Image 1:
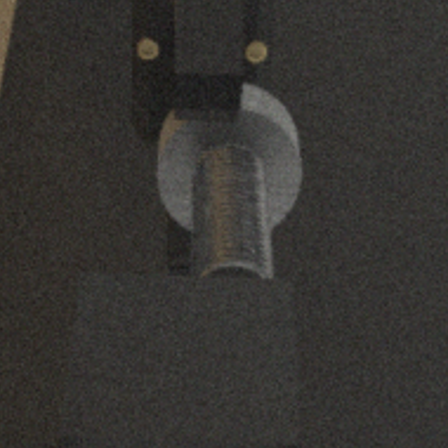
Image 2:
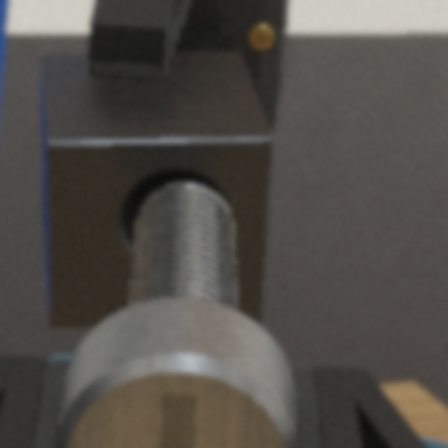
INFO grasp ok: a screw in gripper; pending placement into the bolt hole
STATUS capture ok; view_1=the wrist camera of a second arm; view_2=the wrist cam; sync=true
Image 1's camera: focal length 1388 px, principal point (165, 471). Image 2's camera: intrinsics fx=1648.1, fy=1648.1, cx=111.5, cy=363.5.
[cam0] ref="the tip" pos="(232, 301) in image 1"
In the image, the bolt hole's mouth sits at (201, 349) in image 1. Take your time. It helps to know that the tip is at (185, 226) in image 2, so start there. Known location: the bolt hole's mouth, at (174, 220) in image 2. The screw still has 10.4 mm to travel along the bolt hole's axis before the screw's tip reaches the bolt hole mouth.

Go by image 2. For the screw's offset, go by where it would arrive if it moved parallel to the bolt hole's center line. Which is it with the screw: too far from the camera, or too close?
Too close to the camera, 4.1 mm.

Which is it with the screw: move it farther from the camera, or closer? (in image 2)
Move it farther from the camera, 4.1 mm.

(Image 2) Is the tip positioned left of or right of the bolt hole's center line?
right

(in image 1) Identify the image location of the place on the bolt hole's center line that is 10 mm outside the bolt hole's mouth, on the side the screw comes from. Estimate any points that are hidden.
(202, 302)

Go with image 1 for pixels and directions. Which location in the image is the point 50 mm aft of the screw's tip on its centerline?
(228, 146)

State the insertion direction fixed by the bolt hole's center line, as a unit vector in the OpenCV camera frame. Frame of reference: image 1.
[-0.03, 0.70, -0.72]

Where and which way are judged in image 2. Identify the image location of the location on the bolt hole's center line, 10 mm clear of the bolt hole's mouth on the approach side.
(182, 256)

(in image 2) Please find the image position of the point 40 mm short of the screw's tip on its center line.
(178, 405)

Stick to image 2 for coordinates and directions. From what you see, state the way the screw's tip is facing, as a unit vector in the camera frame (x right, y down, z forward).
[0.05, -0.51, 0.86]

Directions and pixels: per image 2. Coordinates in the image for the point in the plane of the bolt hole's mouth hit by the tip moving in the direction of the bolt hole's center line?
(176, 189)

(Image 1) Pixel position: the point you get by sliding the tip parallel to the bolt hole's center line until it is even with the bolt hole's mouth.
(233, 349)
